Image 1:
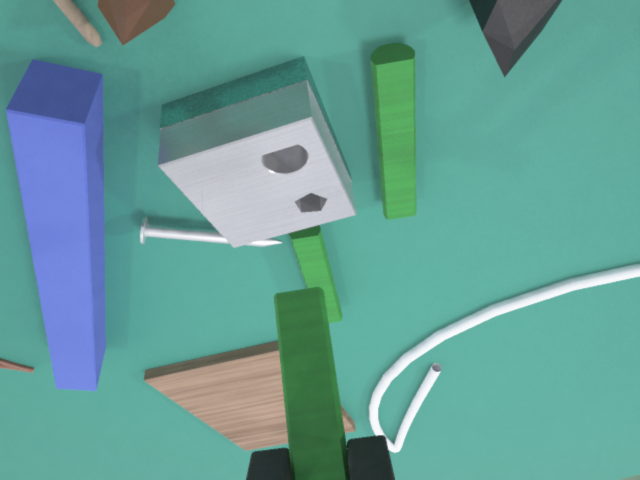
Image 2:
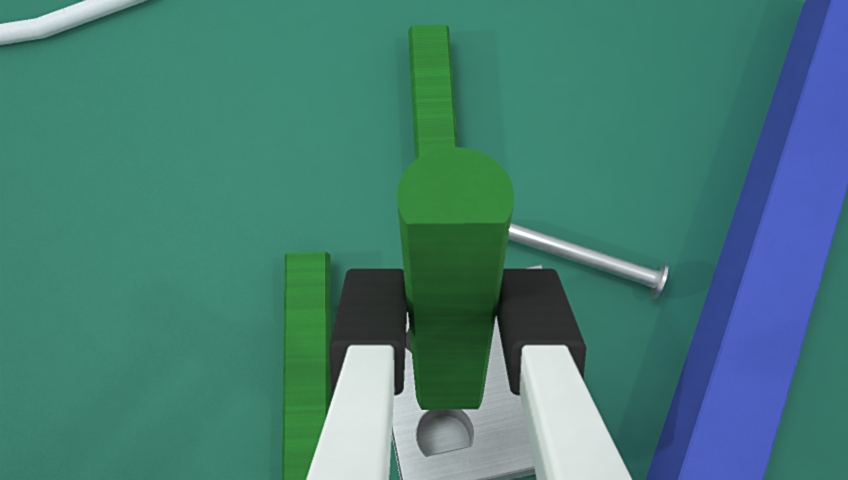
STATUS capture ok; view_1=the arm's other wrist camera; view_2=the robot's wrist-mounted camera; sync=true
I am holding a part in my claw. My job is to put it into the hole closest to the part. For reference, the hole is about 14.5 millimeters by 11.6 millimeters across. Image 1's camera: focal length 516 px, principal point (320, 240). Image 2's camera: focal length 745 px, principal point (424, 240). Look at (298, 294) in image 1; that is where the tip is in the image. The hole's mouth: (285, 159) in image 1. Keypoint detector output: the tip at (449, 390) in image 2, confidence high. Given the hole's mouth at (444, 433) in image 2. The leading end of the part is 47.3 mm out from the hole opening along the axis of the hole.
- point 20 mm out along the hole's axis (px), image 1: (289, 210)
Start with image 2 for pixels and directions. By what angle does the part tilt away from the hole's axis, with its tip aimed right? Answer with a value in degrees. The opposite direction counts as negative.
1.2
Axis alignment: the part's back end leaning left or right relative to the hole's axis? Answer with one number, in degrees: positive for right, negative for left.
-1.2
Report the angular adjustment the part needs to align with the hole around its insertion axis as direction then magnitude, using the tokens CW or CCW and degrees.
CCW 12.2
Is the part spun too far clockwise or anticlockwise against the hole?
clockwise
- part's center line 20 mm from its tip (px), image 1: (308, 369)
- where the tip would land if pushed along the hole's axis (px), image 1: (286, 161)
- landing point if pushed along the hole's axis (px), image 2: (443, 428)
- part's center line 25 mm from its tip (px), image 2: (450, 343)
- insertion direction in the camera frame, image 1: [-0.10, -0.84, 0.54]
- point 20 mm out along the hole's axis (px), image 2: (447, 420)
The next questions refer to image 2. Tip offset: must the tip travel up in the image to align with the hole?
no
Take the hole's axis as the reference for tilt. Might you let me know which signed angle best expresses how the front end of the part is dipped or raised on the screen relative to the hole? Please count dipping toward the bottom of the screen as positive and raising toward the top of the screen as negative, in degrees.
+6.5°
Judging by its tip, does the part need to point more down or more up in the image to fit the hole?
up
